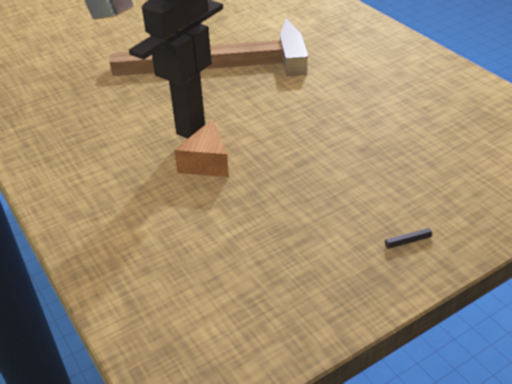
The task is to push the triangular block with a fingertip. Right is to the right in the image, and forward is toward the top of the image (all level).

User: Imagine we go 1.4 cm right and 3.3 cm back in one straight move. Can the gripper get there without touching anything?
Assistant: No
